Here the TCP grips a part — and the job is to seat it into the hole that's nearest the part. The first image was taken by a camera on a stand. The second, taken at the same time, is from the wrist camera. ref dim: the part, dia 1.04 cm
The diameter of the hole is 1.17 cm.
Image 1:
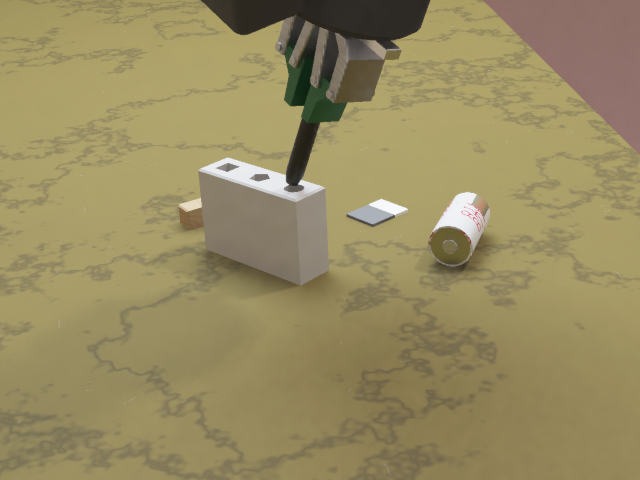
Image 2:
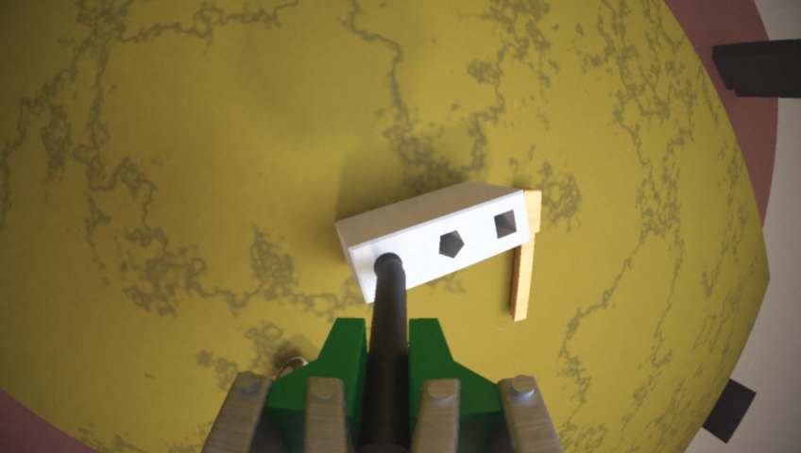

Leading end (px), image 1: (291, 182)
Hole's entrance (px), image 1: (294, 188)
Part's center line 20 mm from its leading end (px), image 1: (301, 152)
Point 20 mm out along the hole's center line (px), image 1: (292, 154)
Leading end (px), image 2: (391, 267)
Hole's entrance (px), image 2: (388, 266)
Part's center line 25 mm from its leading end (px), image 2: (390, 306)
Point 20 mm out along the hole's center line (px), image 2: (403, 285)
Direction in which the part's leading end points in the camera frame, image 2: [0.00, -0.38, 0.92]
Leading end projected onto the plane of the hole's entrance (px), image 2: (389, 264)
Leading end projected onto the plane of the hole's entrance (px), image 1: (292, 188)
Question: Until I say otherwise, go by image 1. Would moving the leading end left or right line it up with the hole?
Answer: Right
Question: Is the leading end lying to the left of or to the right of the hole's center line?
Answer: Left
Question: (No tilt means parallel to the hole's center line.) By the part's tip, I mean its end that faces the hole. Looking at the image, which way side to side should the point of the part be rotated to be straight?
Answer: Right
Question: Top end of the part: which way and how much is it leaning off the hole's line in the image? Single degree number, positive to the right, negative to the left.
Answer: 18°
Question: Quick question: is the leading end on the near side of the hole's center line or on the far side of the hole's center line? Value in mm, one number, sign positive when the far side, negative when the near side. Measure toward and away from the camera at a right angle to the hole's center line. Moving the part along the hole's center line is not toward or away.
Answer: -0.1
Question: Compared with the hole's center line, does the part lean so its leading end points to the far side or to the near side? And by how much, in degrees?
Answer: 9° to the far side
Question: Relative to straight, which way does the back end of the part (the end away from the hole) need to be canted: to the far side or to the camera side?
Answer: Far side
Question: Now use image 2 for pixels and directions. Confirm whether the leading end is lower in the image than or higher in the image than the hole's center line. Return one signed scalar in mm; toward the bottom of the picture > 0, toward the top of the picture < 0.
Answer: -1.0
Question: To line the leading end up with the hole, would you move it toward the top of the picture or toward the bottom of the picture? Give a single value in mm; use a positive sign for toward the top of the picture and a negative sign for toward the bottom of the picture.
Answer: -1.0
